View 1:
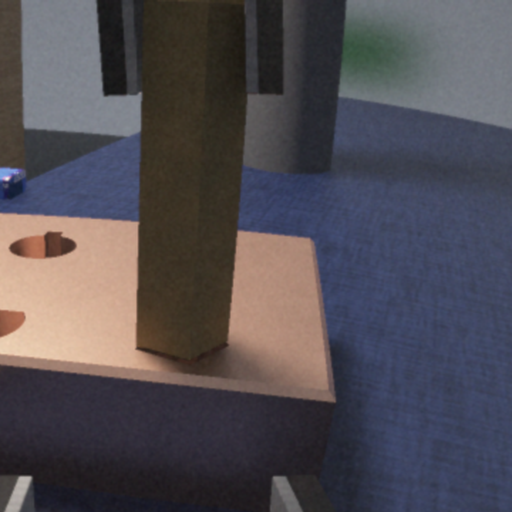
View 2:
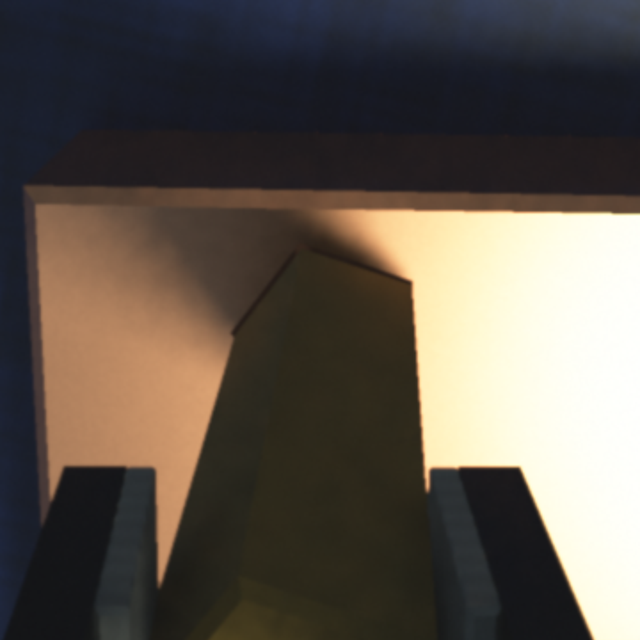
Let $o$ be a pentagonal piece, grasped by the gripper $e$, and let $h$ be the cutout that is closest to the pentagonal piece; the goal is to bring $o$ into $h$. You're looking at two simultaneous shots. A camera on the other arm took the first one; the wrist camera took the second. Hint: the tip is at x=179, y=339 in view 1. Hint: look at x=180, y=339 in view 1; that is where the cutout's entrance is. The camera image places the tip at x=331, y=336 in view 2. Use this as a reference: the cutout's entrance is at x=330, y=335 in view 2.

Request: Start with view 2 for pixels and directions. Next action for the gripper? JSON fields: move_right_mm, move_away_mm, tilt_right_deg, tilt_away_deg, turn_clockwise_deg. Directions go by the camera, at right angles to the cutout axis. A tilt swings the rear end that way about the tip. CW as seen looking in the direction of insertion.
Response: {"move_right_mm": -0.2, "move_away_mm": 0.0, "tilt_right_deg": 0, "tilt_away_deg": 0, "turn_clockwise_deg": 0}
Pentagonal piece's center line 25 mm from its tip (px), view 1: x=184, y=249
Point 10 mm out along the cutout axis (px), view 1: x=182, y=305
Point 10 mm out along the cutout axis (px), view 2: x=327, y=362
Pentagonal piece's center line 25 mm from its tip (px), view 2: x=324, y=410
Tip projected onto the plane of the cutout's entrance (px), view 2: x=331, y=335
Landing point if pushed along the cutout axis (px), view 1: x=179, y=339
